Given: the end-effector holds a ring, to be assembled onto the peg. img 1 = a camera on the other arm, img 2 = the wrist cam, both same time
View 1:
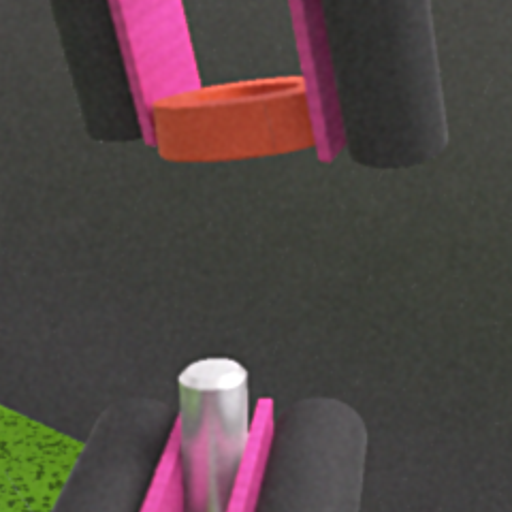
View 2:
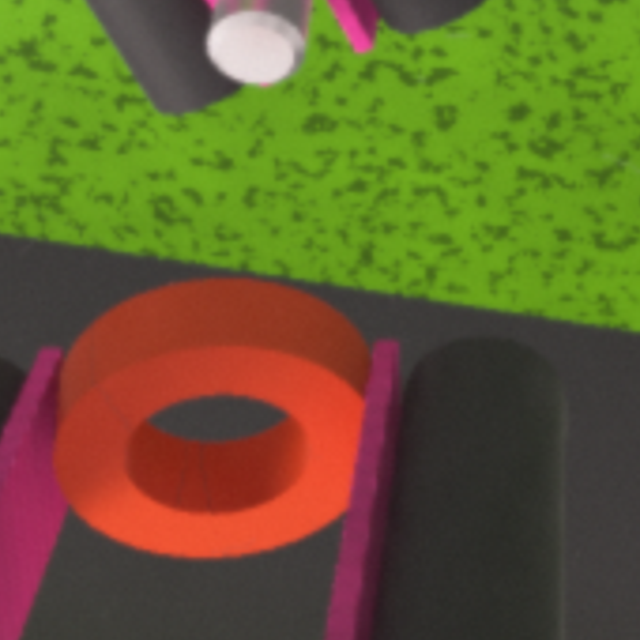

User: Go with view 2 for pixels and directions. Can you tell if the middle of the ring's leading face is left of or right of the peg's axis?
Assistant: right
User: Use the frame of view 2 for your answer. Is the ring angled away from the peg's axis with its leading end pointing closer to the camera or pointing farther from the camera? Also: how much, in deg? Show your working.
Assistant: If it were straight, the ring would be seen about 51° from end-on
It's seen about 49° from end-on
Its tail end leans 51 - 49 = 2° closer to the camera, so its leading end points farther from the camera
So: 2° farther
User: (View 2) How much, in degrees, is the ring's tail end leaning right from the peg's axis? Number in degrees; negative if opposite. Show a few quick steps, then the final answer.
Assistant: Leading end at (218, 383)
10 mm back along its center line: (216, 517)
If it were straight, that would be at (196, 519)
The difference has a component of 19.5 px right
At about 17.26 px/mm, that's 19.5 / 17.26 = 1.1 mm
Its tail end leans asin(1.1 / 10) = 6° that way, so its leading end points left
So: 6
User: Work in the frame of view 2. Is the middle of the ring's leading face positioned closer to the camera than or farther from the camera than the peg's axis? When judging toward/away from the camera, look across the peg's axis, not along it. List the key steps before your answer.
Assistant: View 2: leading end at (218, 383), peg at (255, 55)
View 1: leading end at (254, 143), peg at (212, 369)
Let g be the gap along the axis, d the offset away from view 2's camera, and s the offset to the right in view 2
s ≈ 1.1 mm
In view 2 it looks 20.4 mm out along the axis: 0.67 g + 0.74 d = 20.4
In view 1 it looks 22.4 mm out along the axis: 0.93 g + 0.26 d + 0.27 s = 22.4
Solving: g = 21.5 mm, d = 8.1 mm
So: farther
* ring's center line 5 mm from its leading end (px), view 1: (247, 95)
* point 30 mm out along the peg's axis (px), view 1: (204, 75)
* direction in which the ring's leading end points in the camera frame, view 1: [0.11, 0.99, 0.10]
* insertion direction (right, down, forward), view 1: [0.00, 0.99, 0.14]
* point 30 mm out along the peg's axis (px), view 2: (195, 408)
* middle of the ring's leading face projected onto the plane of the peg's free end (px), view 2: (258, 138)
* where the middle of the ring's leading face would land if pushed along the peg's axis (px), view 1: (258, 343)
